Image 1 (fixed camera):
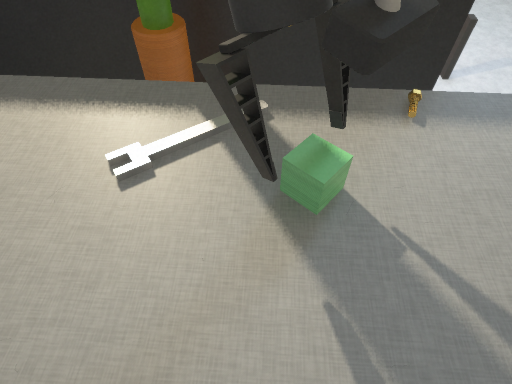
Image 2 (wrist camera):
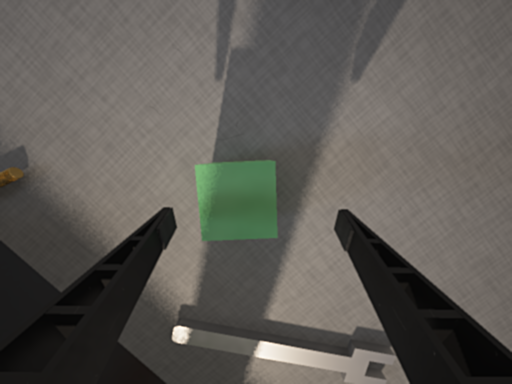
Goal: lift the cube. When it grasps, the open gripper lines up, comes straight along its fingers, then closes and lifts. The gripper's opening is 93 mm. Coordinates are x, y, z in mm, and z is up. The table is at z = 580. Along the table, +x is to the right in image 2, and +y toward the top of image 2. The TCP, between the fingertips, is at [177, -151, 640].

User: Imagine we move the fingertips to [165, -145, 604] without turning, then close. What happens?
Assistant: It's held firmly, and lifts cleanly.
